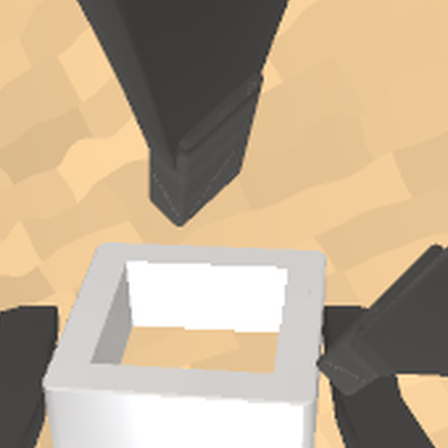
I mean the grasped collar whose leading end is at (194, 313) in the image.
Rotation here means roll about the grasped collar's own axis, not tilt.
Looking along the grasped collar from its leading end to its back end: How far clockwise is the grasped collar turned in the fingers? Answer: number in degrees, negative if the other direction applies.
+9
